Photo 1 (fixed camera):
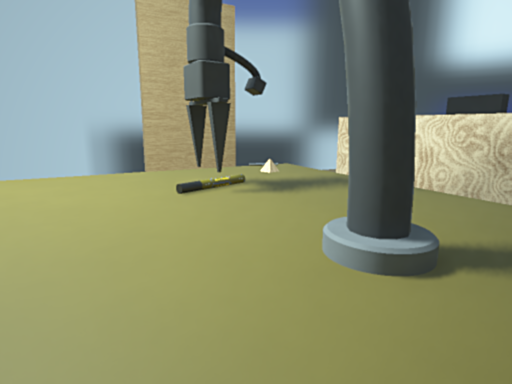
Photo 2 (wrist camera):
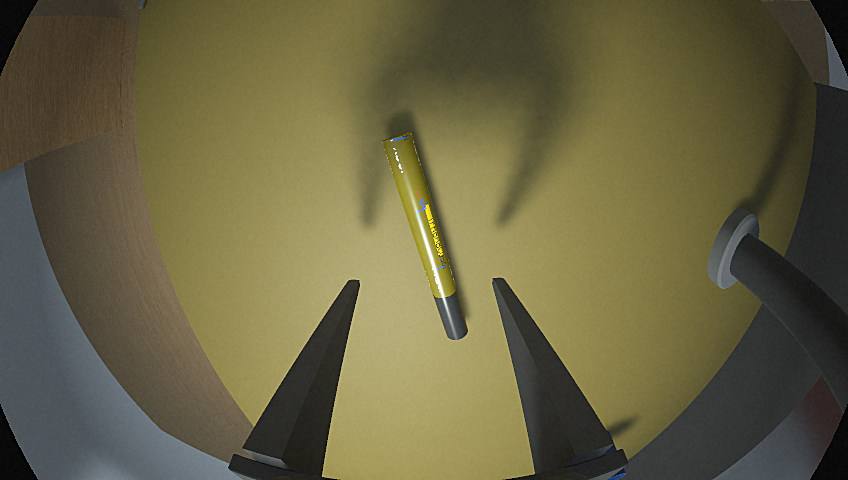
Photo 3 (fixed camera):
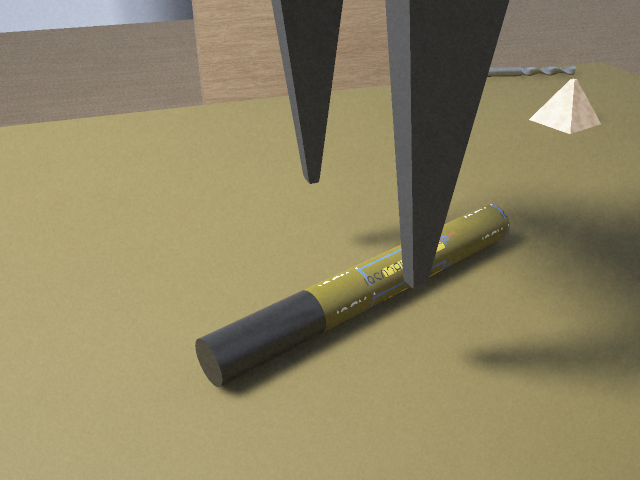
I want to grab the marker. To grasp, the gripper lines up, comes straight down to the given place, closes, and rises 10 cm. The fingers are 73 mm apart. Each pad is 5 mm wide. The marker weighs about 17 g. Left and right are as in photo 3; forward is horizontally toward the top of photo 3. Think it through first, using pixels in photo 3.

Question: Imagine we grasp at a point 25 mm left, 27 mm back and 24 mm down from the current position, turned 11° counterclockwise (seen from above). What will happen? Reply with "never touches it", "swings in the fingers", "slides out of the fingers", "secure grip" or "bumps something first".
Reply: Open fingertips: [231, 277] and [350, 394]
Their height above the table: 7 mm
Way in: clear.
The fingers overlap it by 9 mm from their tips.
Width at the pads: 16 mm
Once gripped, the pads press on it head-on.
Weight: about 17 g
Center of mass: [374, 280], 41 mm horizontally from the middle of where it's gripped
The pads can hold that.
Answer: secure grip
